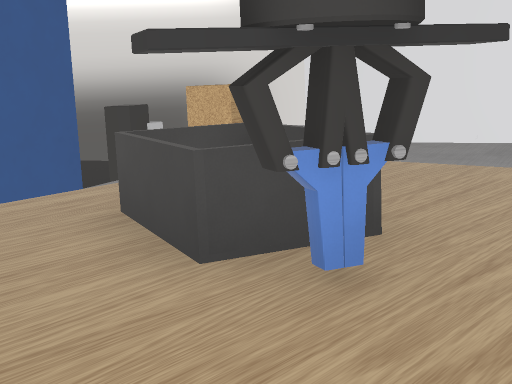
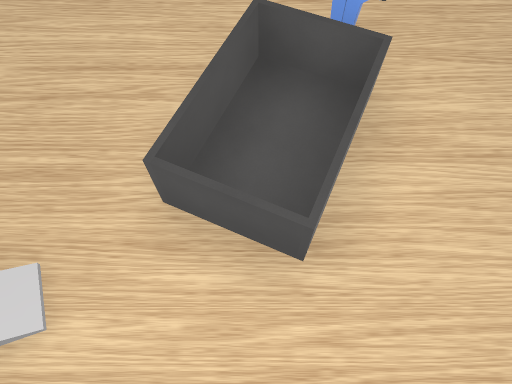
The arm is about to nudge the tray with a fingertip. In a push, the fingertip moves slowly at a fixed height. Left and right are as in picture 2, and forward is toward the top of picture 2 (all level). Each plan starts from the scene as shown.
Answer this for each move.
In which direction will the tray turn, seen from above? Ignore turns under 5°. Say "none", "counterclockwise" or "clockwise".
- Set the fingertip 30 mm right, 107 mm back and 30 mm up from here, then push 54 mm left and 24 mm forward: counterclockwise
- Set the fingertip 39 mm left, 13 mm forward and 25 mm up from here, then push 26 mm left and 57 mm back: counterclockwise
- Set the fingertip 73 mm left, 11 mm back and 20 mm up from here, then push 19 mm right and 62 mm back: clockwise
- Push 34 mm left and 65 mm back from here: none
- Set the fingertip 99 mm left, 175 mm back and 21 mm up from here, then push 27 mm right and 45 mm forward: none
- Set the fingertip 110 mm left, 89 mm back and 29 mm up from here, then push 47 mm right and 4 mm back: none
